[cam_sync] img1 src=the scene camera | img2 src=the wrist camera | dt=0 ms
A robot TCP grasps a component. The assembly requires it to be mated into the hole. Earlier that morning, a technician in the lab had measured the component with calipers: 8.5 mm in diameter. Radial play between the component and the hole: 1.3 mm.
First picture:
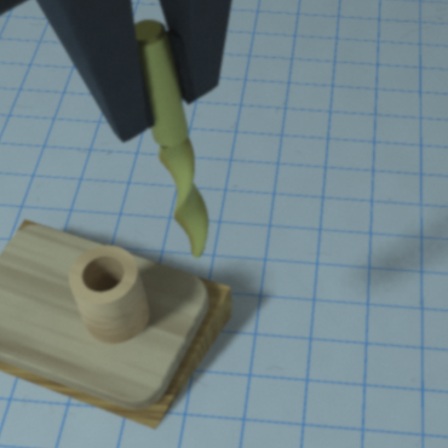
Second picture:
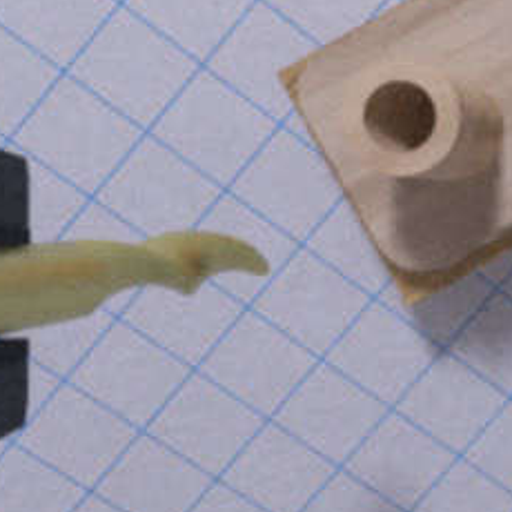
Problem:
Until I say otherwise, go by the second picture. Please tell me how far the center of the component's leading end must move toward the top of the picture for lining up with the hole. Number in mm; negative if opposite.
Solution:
21.9
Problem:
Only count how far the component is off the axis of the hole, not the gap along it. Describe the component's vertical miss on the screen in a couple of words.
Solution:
Too far down
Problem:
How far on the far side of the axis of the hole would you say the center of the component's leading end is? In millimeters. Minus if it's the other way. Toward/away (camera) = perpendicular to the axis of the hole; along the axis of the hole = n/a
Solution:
15.3
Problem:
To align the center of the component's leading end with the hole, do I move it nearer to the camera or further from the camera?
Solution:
Nearer
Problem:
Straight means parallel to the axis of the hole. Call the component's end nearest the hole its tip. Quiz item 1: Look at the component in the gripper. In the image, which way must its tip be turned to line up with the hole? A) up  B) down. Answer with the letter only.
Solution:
B
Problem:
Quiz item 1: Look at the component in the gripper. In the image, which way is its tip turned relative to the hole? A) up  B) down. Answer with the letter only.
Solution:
A
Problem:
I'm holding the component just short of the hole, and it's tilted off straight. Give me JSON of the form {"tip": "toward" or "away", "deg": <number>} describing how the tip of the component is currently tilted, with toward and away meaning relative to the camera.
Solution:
{"tip": "away", "deg": 5.8}
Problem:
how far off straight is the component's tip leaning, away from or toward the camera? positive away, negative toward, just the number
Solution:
+5.8°
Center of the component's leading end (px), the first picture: (198, 245)
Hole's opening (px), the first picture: (103, 274)
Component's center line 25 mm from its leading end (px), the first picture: (181, 178)
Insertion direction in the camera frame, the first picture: [0.09, 0.61, 0.79]
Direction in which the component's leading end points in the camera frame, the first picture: [0.12, 0.68, 0.72]
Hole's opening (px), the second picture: (399, 116)
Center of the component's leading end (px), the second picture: (243, 255)
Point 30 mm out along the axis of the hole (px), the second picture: (297, 93)
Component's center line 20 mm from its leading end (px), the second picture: (166, 266)
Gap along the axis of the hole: 12.4 mm
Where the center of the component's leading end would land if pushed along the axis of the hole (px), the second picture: (289, 252)
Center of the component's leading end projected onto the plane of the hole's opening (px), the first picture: (204, 272)
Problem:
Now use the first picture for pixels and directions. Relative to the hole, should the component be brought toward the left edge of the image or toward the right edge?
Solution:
It should be brought toward the left edge.
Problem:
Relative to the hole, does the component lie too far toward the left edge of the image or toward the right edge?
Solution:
It lies too far toward the right edge.
